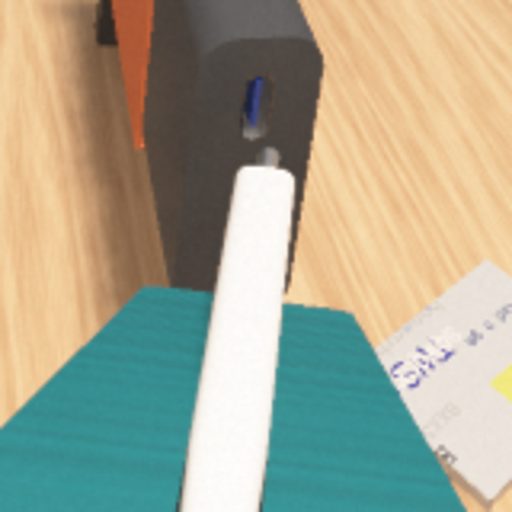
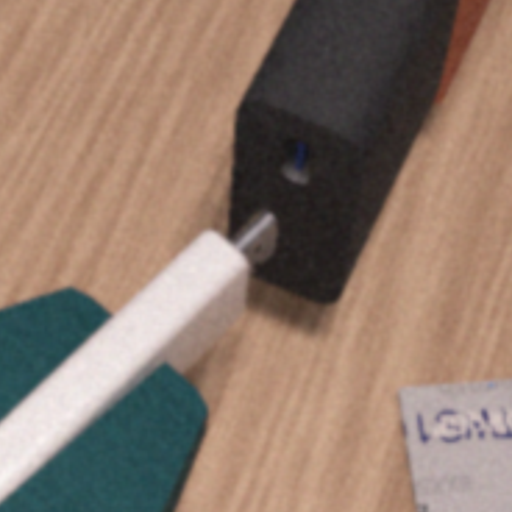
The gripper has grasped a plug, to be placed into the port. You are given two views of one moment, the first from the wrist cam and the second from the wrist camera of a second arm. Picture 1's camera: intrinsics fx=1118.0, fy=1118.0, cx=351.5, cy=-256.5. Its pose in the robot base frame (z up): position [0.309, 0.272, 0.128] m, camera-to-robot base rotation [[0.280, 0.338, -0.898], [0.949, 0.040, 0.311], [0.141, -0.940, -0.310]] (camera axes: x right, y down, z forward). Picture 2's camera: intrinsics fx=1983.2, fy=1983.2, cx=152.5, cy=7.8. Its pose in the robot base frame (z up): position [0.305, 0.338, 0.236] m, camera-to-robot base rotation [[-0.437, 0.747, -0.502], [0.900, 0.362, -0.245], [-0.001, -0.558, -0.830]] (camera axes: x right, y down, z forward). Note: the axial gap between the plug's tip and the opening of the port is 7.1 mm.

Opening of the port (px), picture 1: (257, 107)
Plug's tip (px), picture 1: (265, 176)
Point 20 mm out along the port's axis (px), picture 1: (297, 229)
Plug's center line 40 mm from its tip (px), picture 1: (219, 506)
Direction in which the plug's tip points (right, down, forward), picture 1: [0.02, -0.29, 0.96]
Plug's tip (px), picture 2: (268, 230)
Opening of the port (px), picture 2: (297, 161)
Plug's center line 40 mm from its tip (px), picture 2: (9, 479)
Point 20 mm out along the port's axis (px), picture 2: (221, 310)
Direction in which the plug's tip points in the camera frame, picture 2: [0.69, -0.59, 0.42]
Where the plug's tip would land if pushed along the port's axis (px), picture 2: (294, 179)
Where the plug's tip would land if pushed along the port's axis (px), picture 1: (253, 136)

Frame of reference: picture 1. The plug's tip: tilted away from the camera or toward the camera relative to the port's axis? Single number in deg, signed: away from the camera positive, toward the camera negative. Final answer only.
8

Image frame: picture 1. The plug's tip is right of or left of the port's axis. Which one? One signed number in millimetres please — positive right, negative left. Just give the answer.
-1

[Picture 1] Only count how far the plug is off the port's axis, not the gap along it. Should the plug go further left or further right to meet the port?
right

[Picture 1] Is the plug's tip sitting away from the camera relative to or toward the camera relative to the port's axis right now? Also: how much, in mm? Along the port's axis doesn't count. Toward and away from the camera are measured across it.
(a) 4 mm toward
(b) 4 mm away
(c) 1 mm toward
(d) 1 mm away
b

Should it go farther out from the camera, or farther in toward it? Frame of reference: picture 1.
Farther in toward the camera, 4 mm.

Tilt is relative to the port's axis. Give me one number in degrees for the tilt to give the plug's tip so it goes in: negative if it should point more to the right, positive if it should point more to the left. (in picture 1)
+16°

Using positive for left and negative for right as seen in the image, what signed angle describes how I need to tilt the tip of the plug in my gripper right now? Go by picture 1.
16°

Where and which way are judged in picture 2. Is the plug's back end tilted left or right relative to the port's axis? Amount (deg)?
Left, 18°

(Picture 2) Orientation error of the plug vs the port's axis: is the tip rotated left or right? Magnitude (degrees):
Right, 18°
